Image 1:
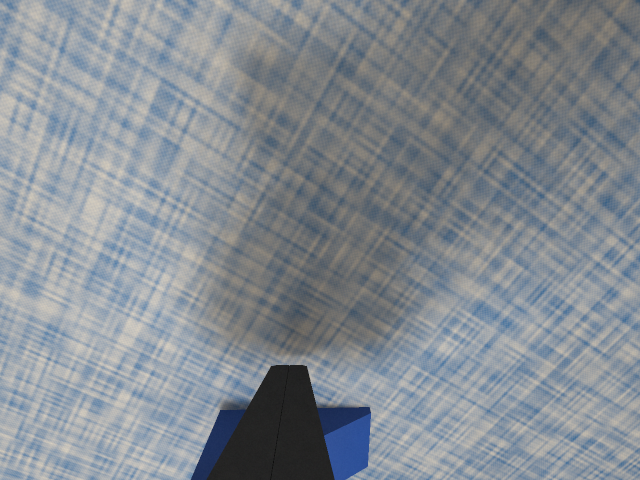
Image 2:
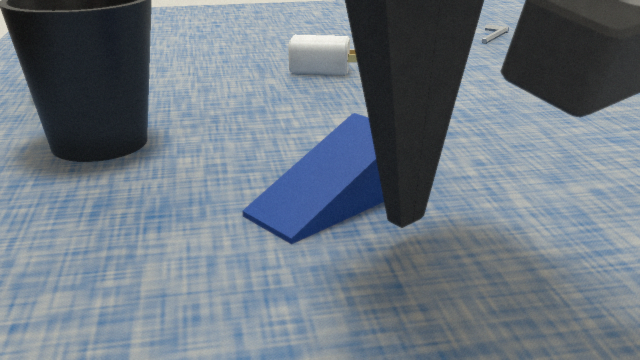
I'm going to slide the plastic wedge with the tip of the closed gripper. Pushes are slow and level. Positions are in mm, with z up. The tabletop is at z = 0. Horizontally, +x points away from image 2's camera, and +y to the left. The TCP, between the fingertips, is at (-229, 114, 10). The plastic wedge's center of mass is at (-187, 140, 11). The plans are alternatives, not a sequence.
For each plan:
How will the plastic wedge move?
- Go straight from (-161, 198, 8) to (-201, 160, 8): It slides, and turns counterclockwise by about 25° (seen from above).
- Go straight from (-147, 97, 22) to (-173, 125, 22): It slides along with almost no turn.
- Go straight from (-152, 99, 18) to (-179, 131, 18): It slides along with almost no turn.
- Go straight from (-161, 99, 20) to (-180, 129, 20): It slides along with almost no turn.
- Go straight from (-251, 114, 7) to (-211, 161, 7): It slides, and turns clockwise by about 25° (seen from above).
